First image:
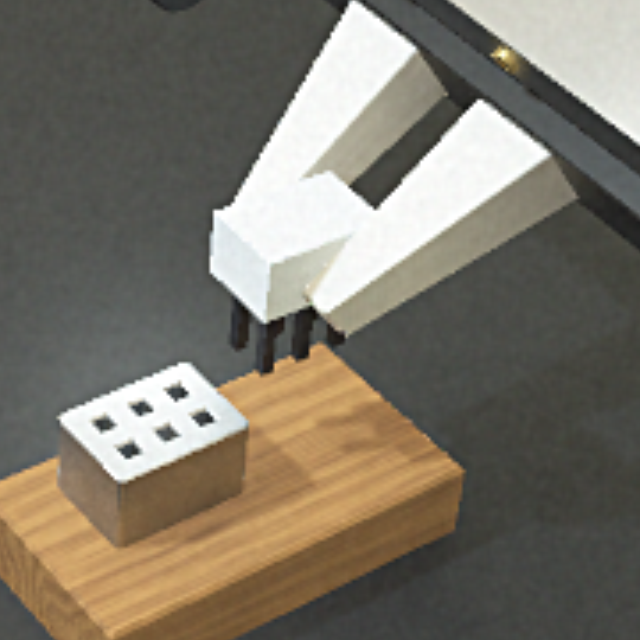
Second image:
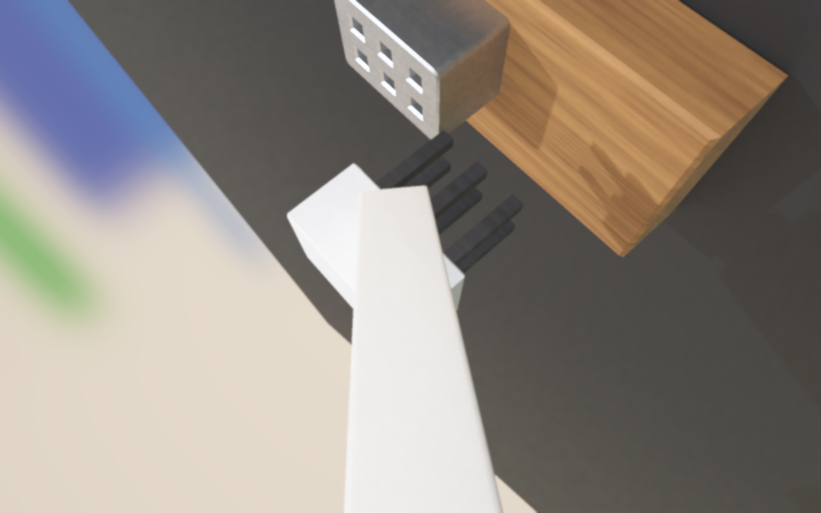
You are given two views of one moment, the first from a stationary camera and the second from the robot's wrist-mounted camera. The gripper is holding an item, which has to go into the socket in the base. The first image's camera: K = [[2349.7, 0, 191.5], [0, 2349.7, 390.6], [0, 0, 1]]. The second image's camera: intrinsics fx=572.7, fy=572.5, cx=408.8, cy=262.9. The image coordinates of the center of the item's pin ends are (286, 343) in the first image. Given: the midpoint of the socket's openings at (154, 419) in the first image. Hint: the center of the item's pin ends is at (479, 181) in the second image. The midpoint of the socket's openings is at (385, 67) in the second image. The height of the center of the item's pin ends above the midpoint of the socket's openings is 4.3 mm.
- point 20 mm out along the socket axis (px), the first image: (160, 332)
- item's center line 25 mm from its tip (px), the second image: (366, 274)
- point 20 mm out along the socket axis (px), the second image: (301, 129)
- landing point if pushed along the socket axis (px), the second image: (497, 166)
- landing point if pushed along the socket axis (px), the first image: (284, 361)

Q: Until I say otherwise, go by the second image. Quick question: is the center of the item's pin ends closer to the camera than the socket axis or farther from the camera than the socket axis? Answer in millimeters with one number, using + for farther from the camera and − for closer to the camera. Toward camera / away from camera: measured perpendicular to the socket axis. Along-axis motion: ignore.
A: -14

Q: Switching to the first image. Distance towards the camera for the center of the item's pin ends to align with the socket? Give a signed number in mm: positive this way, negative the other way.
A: +19

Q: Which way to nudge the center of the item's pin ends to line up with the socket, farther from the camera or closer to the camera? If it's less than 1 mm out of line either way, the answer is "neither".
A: closer
